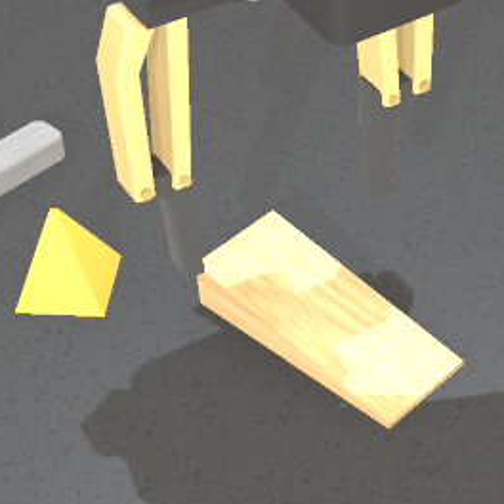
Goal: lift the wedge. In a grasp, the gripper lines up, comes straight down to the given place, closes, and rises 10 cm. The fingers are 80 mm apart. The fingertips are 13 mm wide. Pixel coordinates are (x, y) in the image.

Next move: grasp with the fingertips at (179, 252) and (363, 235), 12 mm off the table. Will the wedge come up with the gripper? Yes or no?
No
